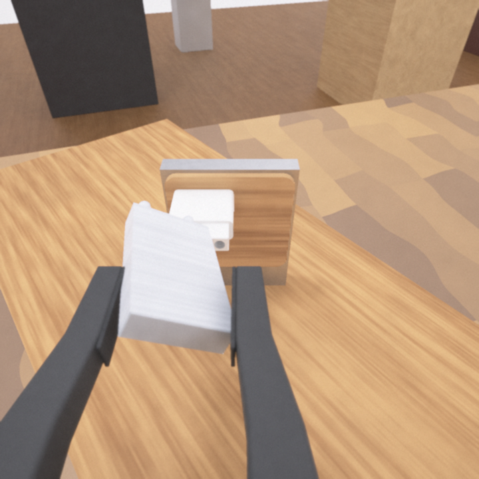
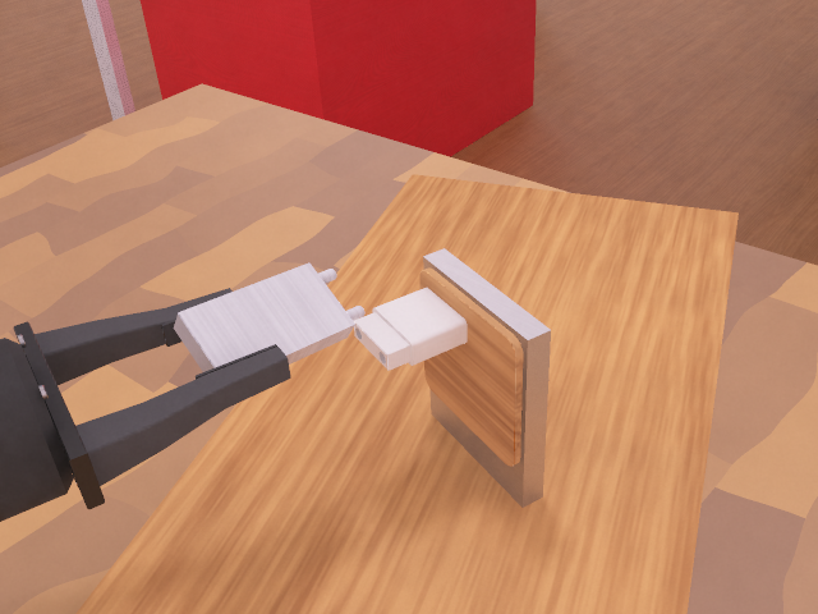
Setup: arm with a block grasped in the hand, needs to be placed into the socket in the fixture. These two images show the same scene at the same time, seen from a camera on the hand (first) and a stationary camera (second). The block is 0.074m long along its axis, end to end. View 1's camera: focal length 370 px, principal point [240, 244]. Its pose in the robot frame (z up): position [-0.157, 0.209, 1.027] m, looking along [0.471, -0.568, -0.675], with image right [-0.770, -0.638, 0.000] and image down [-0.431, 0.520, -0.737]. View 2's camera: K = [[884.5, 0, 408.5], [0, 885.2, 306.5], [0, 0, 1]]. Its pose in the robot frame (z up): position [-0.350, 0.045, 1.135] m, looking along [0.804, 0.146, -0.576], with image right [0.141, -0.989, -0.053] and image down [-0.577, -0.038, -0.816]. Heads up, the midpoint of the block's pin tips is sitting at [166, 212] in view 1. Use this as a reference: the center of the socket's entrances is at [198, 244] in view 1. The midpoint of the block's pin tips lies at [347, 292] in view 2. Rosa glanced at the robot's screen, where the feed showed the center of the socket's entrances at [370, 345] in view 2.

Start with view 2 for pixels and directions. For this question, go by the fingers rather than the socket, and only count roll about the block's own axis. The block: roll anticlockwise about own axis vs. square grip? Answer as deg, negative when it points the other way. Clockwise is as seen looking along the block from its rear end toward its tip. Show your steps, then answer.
Across its tip, its midline runs from [330, 269] to [364, 315]
Square in the fingers, that would run from [328, 280] to [367, 304]
So it's rolled about 28° clockwise
So: -28

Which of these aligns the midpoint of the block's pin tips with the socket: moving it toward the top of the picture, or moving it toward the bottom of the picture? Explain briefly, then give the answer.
Tip at [347, 292], socket at [370, 345]
Gap along the axis ≈ 2.0 mm
Pushed straight in, it lands at [351, 290]
Its miss has a component of 58.0 px toward the top of the picture
Scale that way ≈ 2.31 px/mm
Offset = 58.0 / 2.31 = 25.1 mm
So: Down

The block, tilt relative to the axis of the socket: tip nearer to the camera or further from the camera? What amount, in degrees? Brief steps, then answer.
If it were straight, the block would be seen about 70° from end-on
It's seen about 56° from end-on
Its rear end leans 70 - 56 = 14° nearer to the camera, so its tip points further from the camera
So: 14 degrees further

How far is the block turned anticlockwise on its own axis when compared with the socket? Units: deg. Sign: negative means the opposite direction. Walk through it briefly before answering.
Across its tip, its midline runs from [330, 269] to [364, 315]
Matched to the socket, that would run from [328, 280] to [367, 304]
So it's rolled about 29° clockwise
So: -29

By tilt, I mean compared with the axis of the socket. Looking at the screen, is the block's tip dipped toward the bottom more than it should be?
No

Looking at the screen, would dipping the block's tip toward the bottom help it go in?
Yes

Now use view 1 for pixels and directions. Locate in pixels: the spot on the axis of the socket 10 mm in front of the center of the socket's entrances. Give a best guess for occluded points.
[197, 258]

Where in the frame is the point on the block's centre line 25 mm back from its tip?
[170, 243]

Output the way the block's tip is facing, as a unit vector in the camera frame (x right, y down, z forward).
[-0.21, -0.56, 0.80]

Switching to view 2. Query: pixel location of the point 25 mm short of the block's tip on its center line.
[301, 311]

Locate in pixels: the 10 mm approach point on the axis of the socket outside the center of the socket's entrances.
[350, 353]

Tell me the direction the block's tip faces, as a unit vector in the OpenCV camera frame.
[0.72, -0.33, 0.61]

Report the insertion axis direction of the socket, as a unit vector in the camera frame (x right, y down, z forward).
[0.85, -0.34, 0.40]

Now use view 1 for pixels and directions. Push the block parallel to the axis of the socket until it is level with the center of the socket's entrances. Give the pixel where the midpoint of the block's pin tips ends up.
[167, 210]
